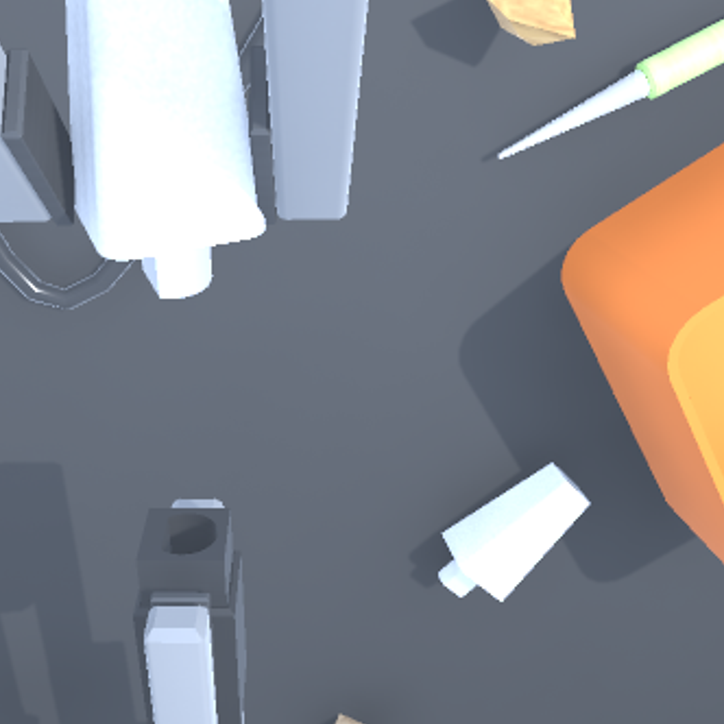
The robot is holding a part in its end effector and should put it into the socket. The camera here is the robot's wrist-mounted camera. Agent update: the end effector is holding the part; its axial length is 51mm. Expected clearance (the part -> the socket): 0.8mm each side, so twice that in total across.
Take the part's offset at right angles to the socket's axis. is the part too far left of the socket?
no

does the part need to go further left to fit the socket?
yes

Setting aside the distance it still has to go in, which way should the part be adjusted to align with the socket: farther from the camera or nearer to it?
Farther

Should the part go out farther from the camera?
Yes

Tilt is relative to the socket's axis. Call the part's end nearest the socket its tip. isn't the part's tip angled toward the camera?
no

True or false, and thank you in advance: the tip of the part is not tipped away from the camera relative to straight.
False

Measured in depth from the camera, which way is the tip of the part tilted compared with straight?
Away from the camera

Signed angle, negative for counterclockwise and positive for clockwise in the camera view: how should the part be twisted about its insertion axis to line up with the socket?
23°

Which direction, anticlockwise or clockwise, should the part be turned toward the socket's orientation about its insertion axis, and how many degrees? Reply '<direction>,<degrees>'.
clockwise,23

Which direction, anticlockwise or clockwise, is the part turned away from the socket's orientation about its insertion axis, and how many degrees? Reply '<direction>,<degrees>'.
anticlockwise,23
